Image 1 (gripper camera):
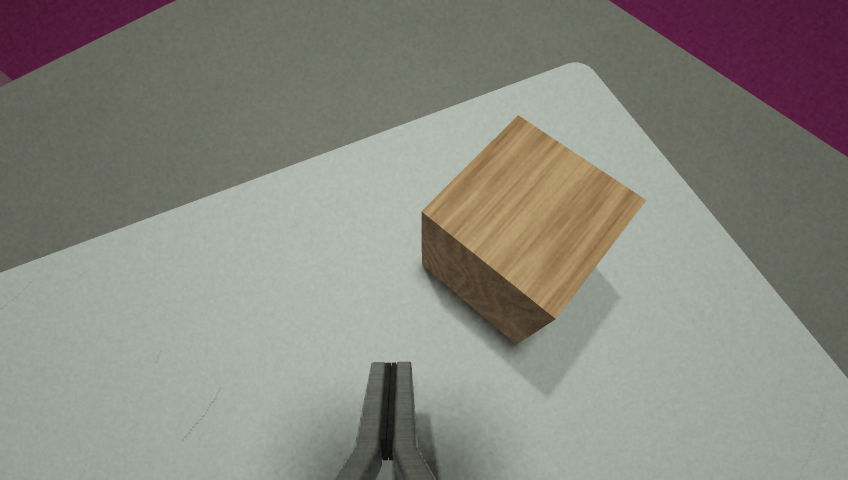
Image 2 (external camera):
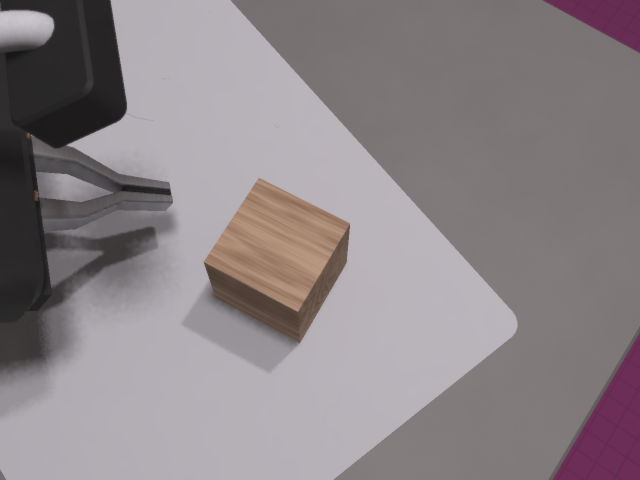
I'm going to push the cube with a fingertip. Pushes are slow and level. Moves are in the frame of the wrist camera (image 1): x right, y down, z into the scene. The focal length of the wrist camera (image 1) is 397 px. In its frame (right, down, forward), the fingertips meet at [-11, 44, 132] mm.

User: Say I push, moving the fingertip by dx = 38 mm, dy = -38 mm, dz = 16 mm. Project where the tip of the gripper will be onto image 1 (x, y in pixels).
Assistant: [497, 255]

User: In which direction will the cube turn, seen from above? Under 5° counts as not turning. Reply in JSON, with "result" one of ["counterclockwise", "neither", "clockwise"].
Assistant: {"result": "neither"}
